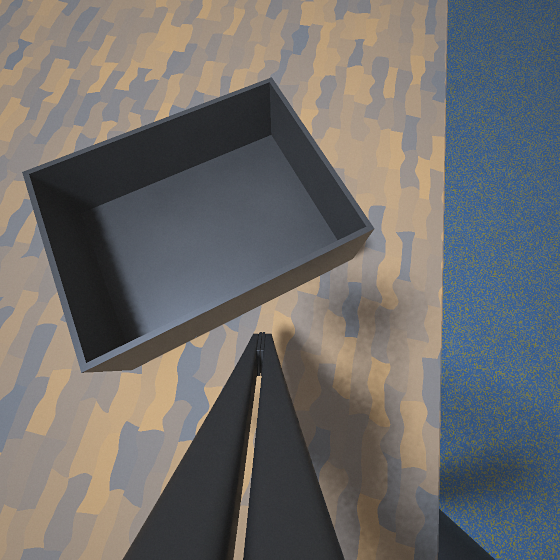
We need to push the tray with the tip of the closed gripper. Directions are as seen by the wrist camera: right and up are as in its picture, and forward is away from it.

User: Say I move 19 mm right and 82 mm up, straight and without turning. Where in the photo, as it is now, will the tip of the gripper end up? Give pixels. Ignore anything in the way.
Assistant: (292, 210)

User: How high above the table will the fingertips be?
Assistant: 75 mm

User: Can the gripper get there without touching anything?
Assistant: Yes.

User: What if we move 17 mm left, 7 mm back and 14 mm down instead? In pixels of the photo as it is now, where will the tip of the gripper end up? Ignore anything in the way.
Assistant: (233, 369)
